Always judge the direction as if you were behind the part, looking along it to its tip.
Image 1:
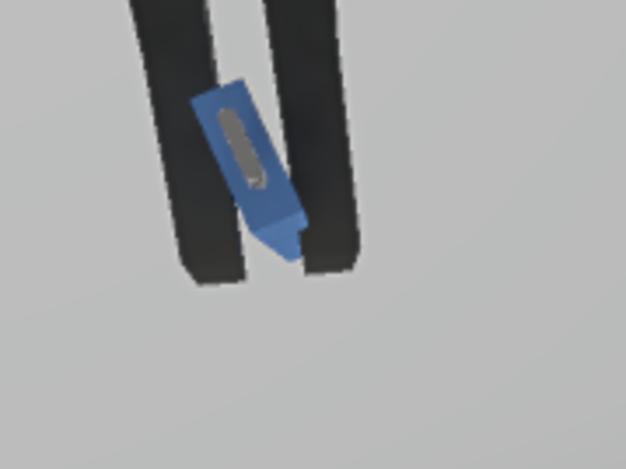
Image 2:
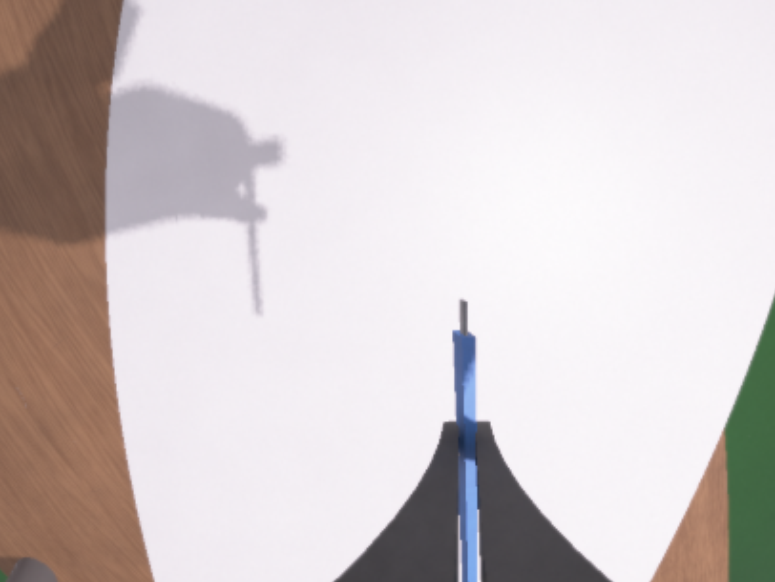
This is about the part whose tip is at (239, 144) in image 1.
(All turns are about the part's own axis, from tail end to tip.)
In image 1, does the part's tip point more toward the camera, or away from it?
Toward

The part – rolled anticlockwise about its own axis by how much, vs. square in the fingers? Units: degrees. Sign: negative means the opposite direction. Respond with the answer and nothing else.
-17
